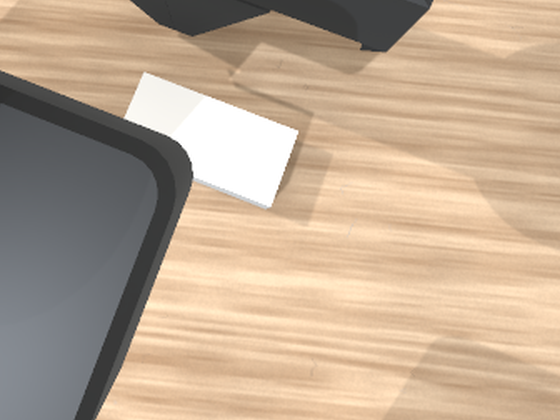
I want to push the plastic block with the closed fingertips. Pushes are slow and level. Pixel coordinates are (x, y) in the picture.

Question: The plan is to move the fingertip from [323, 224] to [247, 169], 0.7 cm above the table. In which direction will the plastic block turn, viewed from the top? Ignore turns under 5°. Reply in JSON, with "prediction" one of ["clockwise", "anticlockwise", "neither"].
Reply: {"prediction": "neither"}
